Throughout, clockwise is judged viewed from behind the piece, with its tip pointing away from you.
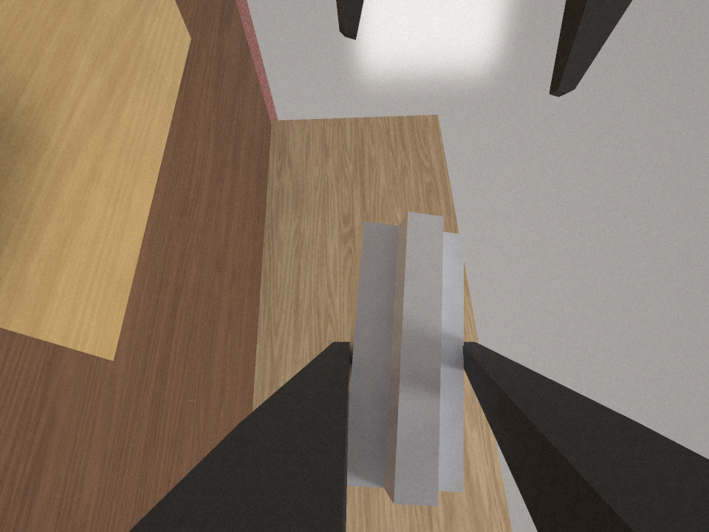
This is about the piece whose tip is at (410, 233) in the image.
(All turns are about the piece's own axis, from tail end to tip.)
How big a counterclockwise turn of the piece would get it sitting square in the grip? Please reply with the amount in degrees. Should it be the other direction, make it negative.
7

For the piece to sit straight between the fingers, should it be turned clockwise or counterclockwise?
counterclockwise
